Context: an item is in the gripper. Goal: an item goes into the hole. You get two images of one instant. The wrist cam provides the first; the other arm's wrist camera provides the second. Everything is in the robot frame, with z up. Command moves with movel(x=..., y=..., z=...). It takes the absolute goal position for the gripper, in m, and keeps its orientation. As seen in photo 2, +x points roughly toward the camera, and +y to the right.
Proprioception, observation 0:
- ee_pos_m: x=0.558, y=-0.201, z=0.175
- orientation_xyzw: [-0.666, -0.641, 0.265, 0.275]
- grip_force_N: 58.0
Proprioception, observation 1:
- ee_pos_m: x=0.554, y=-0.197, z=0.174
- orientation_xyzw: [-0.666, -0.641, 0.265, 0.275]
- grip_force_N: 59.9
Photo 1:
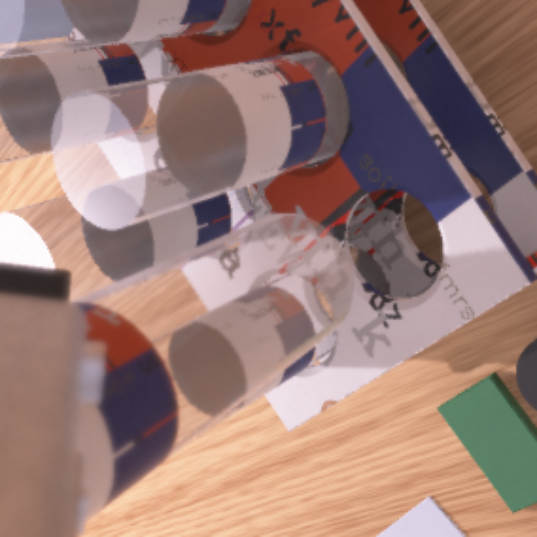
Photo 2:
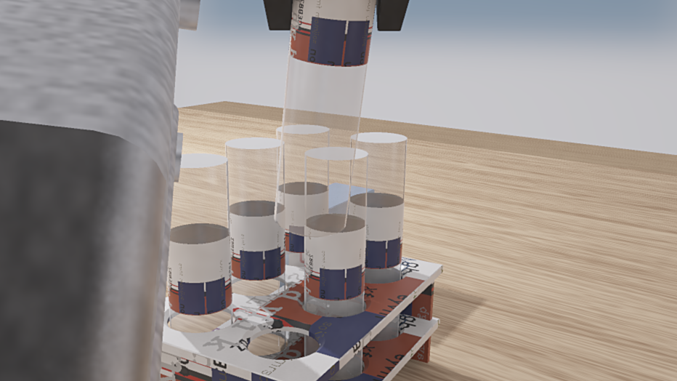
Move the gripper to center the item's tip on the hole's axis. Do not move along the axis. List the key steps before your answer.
Now at x=0.554, y=-0.197, z=0.174
Move by x=-0.004, y=-0.010, z=0.000
x: 0.554 - 0.004 = 0.550
y: -0.197 - 0.010 = -0.207
z: 0.174 + 0.000 = 0.174
Final answer: movel(x=0.550, y=-0.207, z=0.174)
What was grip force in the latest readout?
59.9 N
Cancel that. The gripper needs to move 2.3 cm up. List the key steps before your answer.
Now at x=0.554, y=-0.197, z=0.174
Move by x=0.000, y=0.000, z=0.023
x: 0.554 + 0.000 = 0.554
y: -0.197 + 0.000 = -0.197
z: 0.174 + 0.023 = 0.197
Final answer: movel(x=0.554, y=-0.197, z=0.197)
